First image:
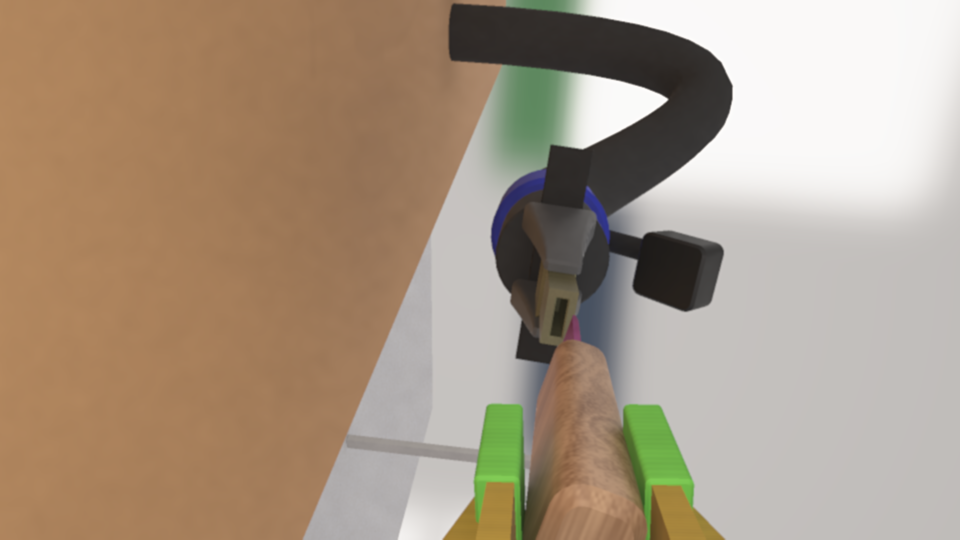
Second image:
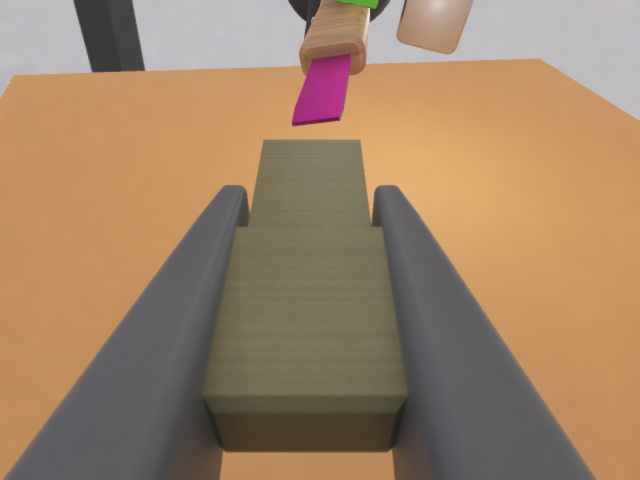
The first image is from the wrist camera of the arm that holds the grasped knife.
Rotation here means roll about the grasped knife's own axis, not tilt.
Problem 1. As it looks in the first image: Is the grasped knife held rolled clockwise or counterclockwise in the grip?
clockwise
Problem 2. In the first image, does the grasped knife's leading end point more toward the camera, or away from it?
away
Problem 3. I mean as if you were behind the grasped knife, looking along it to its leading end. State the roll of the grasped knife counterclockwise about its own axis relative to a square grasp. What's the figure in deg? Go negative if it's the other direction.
-21
